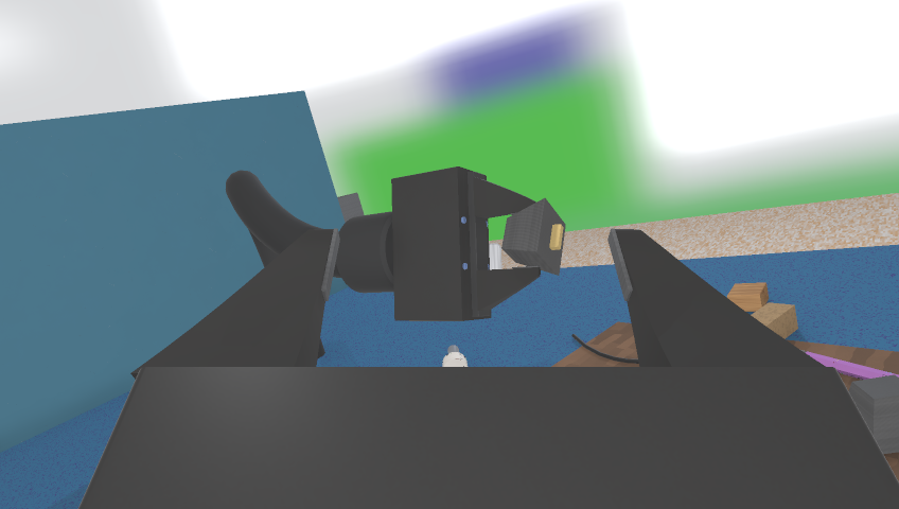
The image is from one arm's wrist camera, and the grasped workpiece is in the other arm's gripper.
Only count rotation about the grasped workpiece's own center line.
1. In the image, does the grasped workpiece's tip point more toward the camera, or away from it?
toward
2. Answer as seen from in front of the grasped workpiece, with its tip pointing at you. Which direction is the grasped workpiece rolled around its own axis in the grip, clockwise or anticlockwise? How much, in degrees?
clockwise, 23 degrees
